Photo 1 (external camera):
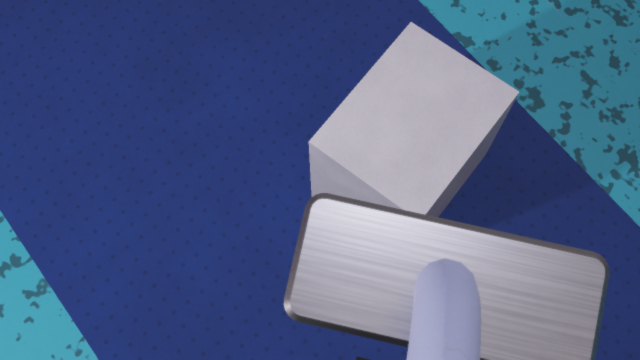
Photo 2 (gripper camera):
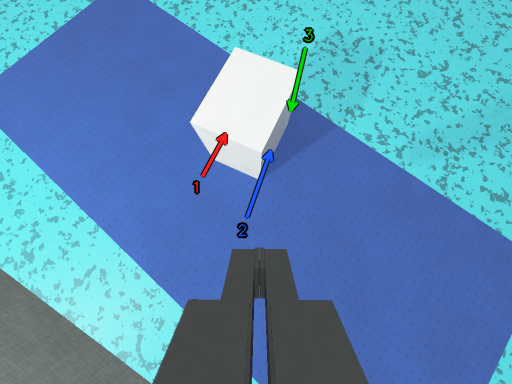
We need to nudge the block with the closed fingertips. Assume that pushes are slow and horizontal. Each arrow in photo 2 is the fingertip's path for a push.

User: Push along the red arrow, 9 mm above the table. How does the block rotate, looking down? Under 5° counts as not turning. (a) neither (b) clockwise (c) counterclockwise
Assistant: b
